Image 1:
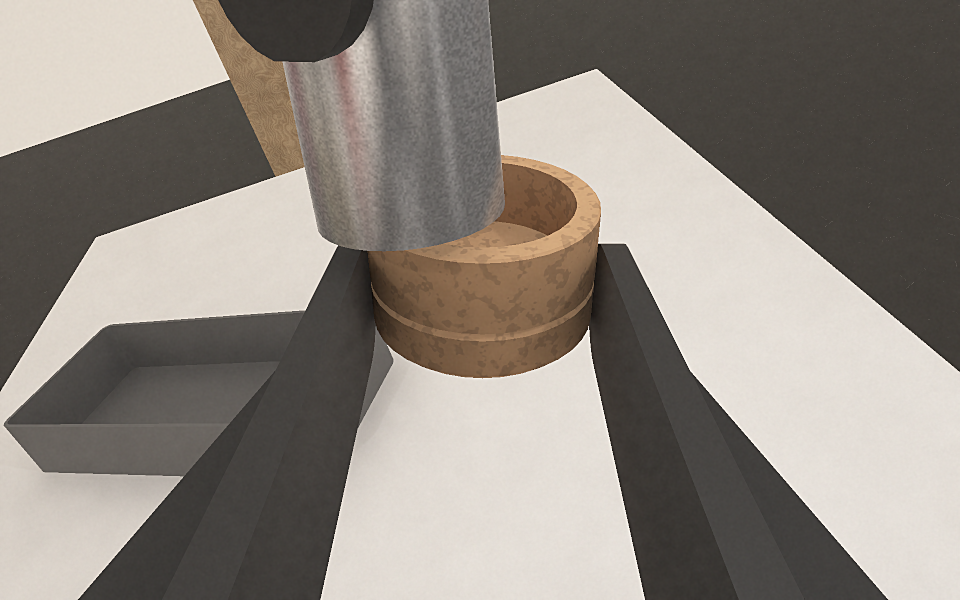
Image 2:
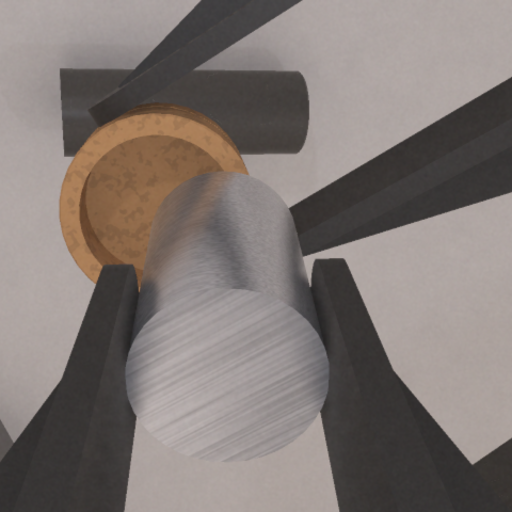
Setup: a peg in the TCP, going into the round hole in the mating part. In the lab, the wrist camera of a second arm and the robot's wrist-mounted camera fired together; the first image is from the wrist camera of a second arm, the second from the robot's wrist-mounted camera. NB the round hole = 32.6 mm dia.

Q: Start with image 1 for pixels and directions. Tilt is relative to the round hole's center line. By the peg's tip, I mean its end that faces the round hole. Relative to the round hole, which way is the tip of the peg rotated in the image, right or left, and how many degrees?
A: Right, 5 degrees
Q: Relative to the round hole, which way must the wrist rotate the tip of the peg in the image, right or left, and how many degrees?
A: Left, 5 degrees
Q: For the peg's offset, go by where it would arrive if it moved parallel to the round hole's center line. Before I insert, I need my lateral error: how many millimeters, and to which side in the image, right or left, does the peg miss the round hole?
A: 11.9 mm, left
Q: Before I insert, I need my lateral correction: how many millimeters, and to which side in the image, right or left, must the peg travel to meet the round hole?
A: 11.9 mm, right
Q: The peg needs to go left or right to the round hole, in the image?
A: Right
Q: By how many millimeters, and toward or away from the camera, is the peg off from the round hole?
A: 7.9 mm toward the camera.
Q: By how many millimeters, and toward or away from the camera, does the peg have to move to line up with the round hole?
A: 7.9 mm away from the camera.
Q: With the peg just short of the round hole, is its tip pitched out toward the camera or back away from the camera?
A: Out toward the camera
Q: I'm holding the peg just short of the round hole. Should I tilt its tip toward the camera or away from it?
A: Away from the camera.
